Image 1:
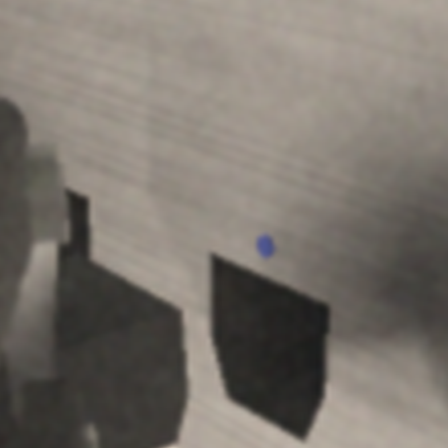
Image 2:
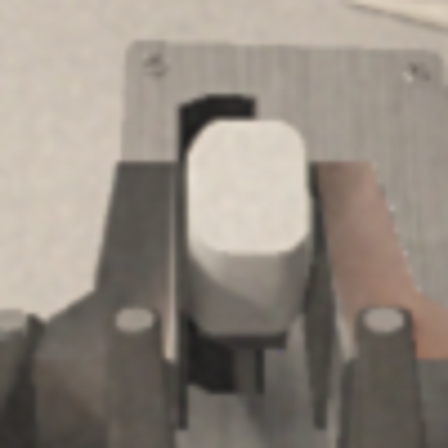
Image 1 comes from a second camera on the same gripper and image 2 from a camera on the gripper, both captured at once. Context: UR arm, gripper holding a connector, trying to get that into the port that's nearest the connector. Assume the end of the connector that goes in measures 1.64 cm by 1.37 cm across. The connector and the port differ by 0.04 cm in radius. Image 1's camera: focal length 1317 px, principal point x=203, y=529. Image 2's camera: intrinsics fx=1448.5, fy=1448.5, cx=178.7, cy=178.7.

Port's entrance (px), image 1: x=265, y=350
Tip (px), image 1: x=138, y=351
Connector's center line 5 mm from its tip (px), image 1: x=89, y=368
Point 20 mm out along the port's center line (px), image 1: x=80, y=408
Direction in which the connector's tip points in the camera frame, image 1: [0.82, -0.35, 0.45]
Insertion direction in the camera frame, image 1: [0.81, -0.31, 0.50]
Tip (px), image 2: x=240, y=300
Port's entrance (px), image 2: x=219, y=343
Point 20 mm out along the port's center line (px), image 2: x=231, y=297
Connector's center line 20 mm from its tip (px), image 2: x=245, y=244
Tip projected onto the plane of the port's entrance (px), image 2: x=232, y=328
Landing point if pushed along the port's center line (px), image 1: x=247, y=319
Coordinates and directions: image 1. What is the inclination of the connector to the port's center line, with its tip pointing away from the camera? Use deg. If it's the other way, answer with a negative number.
-3
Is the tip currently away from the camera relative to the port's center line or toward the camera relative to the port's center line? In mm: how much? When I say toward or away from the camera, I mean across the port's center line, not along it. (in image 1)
1 mm away
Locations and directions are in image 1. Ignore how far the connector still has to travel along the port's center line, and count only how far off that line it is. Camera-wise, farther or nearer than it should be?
Farther
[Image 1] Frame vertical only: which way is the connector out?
Toward the top
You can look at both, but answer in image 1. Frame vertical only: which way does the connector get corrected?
Toward the bottom
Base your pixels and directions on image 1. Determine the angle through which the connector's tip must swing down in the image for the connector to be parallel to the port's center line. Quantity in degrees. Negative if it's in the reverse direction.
2
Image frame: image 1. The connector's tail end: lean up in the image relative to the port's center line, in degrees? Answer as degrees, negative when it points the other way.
-2
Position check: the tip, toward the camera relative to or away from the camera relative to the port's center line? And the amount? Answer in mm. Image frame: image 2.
3 mm away
